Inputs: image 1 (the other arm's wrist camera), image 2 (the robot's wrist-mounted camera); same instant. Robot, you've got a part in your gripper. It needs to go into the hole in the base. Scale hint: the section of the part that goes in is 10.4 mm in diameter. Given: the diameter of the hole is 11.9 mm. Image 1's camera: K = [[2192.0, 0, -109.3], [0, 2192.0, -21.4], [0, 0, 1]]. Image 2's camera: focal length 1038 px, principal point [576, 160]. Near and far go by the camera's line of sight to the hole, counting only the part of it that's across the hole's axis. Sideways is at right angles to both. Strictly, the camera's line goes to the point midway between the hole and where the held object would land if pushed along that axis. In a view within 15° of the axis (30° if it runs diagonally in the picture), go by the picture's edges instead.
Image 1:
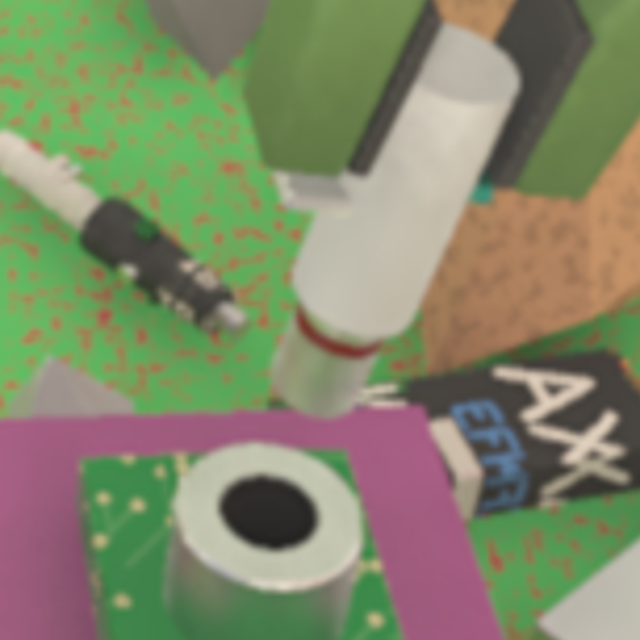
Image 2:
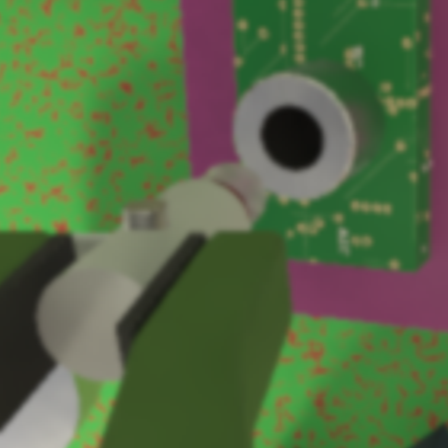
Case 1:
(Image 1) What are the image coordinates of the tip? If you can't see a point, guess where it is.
[312, 385]
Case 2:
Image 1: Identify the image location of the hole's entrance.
[268, 511]
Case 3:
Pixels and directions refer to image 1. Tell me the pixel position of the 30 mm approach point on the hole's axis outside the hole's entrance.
[298, 334]
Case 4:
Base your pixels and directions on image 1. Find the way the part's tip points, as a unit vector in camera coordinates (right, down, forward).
[-0.20, 0.80, 0.56]
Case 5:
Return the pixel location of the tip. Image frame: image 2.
[234, 193]
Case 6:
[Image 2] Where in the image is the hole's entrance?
[292, 138]
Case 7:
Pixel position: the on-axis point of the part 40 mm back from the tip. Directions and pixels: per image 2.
[129, 296]
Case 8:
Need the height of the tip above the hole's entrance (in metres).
0.0246 m
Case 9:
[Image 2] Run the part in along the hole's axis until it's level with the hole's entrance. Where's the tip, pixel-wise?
[301, 154]
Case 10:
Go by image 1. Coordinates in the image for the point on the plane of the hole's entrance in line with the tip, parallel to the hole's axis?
[287, 529]
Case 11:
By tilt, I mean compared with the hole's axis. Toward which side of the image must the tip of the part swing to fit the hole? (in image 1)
Right
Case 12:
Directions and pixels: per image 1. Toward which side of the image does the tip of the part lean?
Left
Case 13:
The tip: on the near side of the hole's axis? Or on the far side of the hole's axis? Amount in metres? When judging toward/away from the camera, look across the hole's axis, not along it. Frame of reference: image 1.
Near side, 0.0022 m
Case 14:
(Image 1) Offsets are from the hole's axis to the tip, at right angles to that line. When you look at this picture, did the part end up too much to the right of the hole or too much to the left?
right
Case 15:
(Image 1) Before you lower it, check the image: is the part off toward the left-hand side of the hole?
No
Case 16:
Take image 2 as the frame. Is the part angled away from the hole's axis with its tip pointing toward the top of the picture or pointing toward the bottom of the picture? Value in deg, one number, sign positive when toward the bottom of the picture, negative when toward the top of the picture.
-6
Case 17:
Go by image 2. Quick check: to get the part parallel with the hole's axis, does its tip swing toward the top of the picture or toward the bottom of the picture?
Down
